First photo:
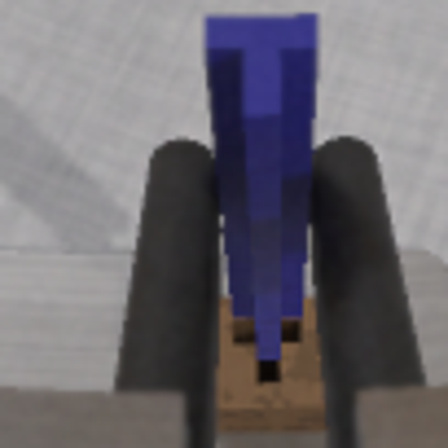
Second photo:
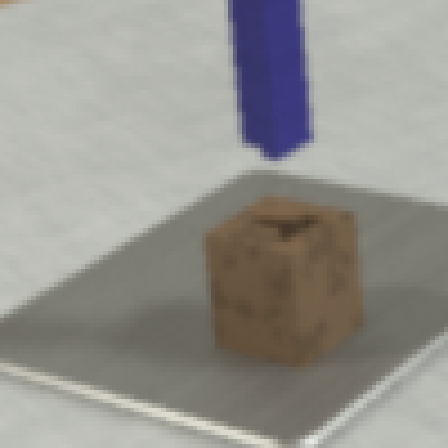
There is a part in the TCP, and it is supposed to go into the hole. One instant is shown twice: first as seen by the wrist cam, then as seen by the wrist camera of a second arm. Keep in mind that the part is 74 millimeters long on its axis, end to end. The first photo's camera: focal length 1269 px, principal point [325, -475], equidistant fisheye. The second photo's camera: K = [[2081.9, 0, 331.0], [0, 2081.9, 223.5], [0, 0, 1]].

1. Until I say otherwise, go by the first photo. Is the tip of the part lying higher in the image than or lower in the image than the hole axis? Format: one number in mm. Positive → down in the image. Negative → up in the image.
0
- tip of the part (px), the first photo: [267, 328]
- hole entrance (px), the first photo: [267, 351]
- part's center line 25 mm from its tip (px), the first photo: [266, 268]
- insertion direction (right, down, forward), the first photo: [-0.03, 0.79, 0.62]
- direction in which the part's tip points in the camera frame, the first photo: [-0.03, 0.79, 0.61]
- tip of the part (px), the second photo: [271, 146]
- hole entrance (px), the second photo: [279, 223]
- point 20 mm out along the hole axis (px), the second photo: [267, 96]
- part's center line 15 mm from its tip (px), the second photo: [262, 48]
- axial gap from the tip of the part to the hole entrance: 12 mm
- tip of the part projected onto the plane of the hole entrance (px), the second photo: [278, 223]
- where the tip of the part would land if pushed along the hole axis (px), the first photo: [268, 352]
